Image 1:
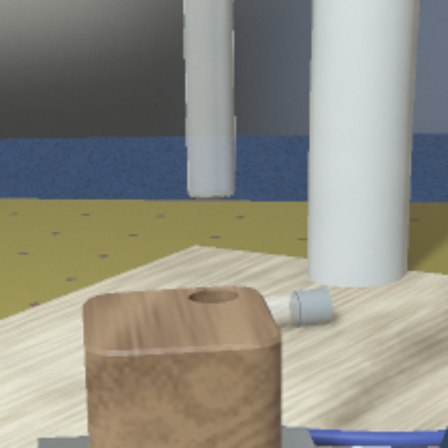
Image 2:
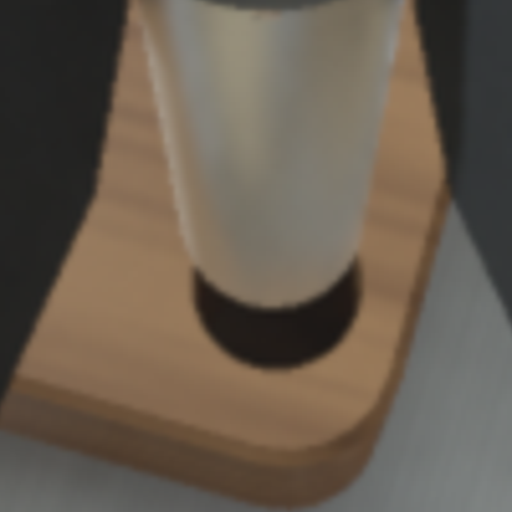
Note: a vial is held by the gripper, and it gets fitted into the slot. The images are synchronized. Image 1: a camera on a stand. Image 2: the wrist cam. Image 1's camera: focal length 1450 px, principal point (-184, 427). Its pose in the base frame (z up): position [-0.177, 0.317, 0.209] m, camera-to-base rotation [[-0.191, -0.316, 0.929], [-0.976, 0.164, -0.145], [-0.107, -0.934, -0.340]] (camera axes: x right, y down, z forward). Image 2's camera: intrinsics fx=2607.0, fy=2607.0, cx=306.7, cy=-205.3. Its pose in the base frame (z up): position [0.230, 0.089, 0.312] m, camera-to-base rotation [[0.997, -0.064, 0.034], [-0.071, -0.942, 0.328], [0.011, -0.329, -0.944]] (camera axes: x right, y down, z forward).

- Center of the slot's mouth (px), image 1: (213, 296)
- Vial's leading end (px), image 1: (211, 194)
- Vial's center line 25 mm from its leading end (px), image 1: (210, 111)
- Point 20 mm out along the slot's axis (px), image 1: (212, 233)
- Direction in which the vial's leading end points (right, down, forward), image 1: [0.11, 0.93, 0.34]
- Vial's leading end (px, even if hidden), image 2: (272, 216)
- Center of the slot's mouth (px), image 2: (277, 283)
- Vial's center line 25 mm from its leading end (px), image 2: (272, 150)
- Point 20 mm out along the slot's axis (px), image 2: (277, 246)
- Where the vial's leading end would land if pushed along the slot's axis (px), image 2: (273, 280)
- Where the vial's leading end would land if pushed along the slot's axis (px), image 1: (213, 296)

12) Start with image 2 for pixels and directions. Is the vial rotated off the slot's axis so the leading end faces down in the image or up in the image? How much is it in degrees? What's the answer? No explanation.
0°

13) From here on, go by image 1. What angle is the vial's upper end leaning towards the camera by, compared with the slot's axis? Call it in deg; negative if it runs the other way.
0
